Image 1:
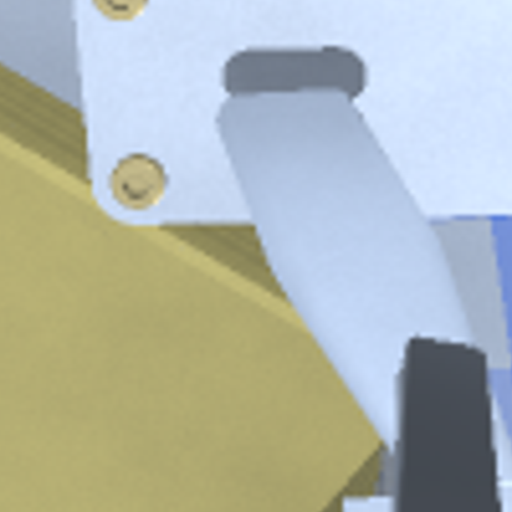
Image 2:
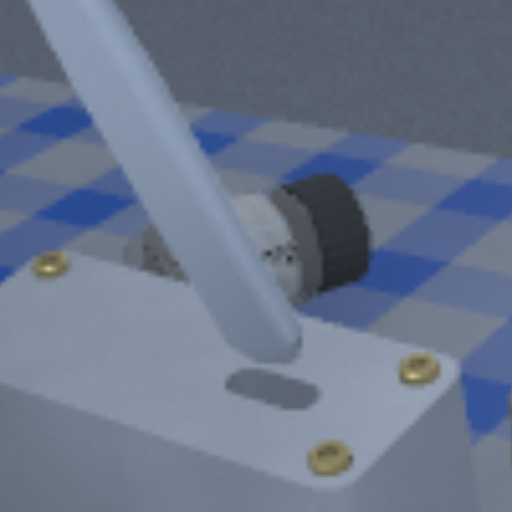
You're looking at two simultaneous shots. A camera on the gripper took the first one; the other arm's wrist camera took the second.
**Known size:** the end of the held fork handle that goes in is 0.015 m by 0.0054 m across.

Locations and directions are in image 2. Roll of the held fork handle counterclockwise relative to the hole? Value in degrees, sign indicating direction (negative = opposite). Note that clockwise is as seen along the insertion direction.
-3
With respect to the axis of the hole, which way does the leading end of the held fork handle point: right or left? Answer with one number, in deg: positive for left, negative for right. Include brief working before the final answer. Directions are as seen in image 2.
Leading end at (276, 356)
50 mm back along its center line: (106, 65)
If it were straight, that would be at (207, 45)
The difference has a component of 103.5 px left
At about 7.64 px/mm, that's 103.5 / 7.64 = 13.5 mm
Its rear end leans asin(13.5 / 50) = 16° that way, so its leading end points right
Final answer: -16
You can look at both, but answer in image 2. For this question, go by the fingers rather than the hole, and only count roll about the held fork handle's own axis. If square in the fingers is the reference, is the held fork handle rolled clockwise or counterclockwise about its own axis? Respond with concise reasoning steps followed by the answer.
Across its leading end, its midline runs from (270, 363) to (283, 349)
Square in the fingers, that would run from (268, 363) to (284, 349)
So it's rolled about 9° counterclockwise
Final answer: Counterclockwise
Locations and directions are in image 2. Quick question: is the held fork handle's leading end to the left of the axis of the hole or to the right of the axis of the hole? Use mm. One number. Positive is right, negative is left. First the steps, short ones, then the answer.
Leading end at (276, 356), hole at (272, 388)
Gap along the axis ≈ 5.2 mm
Pushed straight in, it lands at (283, 385)
Its miss has a component of 10.7 px right
Scale that way ≈ 6.8 px/mm
Offset = 10.7 / 6.8 = 1.6 mm
Final answer: 1.6
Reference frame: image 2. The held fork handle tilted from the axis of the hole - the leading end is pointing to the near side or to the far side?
Near side
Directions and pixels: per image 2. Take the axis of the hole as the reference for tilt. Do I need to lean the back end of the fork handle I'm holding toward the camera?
Yes.
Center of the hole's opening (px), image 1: (294, 76)
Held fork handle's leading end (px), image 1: (281, 106)
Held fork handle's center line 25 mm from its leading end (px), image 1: (315, 174)
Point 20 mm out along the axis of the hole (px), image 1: (270, 152)
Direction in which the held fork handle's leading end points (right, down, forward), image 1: [-0.20, -0.08, 0.98]
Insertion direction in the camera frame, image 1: [0.06, -0.22, 0.97]
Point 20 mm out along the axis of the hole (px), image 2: (247, 275)
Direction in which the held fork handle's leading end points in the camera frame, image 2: [0.44, 0.74, 0.50]
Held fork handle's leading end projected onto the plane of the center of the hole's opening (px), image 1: (287, 87)
